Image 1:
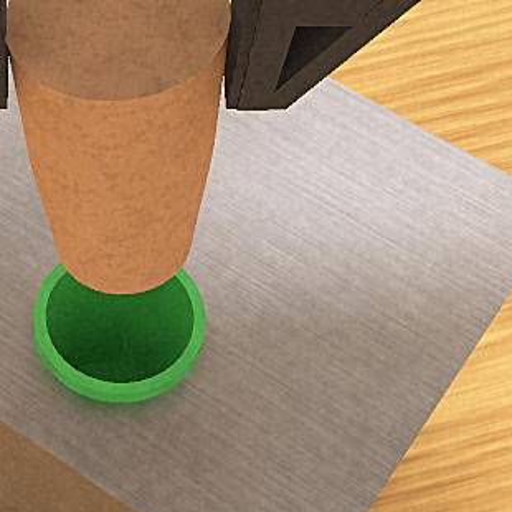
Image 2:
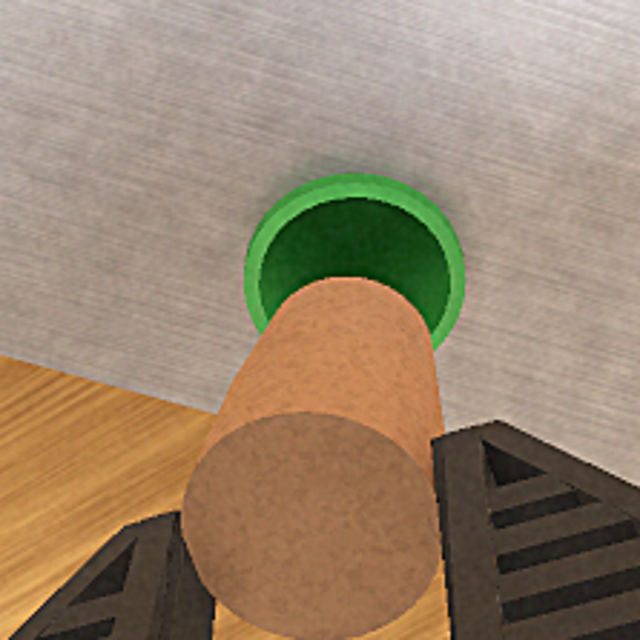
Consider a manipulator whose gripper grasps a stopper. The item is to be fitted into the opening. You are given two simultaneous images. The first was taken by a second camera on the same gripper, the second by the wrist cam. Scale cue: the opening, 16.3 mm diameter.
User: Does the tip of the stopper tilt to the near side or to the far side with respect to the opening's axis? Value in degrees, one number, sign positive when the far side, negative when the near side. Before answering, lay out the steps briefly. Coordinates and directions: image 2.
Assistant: If it were straight, the stopper would be seen about 28° from end-on
It's seen about 26° from end-on
Its rear end leans 28 - 26 = 2° to the near side, so its tip points to the far side
Answer: +2
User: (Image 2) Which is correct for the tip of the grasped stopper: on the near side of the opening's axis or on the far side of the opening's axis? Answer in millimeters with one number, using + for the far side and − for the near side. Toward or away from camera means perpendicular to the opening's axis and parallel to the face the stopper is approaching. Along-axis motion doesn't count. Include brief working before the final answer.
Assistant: Image 2: tip at [349, 353], opening at [354, 284]
Image 1: tip at [123, 238], opening at [119, 316]
Let g be the gap along the axis, d the offset away from image 2's camera, and s the offset to the right in image 2
s ≈ -0.6 mm
In image 2 it looks 5.4 mm out along the axis: 0.44 g + 0.9 d = 5.4
In image 1 it looks 7.5 mm out along the axis: 0.5 g - 0.85 d - 0.14 s = 7.5
Solving: g = 13.7 mm, d = -0.7 mm
Answer: -0.7
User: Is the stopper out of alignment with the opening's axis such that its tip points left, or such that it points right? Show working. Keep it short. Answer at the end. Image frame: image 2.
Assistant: Tip at [349, 353]
20 mm back along its center line: [321, 481]
If it were straight, that would be at [352, 494]
The difference has a component of 30.1 px left
At about 14.8 px/mm, that's 30.1 / 14.8 = 2.0 mm
Its rear end leans asin(2.0 / 20) = 6° that way, so its tip points right
Answer: Right
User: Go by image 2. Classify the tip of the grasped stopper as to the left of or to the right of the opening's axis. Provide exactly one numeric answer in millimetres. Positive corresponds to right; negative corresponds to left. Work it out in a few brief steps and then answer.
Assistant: Tip at [349, 353], opening at [354, 284]
Gap along the axis ≈ 13.5 mm
Pushed straight in, it lands at [347, 278]
Its miss has a component of 7.2 px left
Scale that way ≈ 11.79 px/mm
Offset = 7.2 / 11.79 = 0.6 mm
Answer: -0.6
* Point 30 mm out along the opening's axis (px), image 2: [360, 474]
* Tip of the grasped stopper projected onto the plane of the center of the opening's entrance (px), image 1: [115, 309]
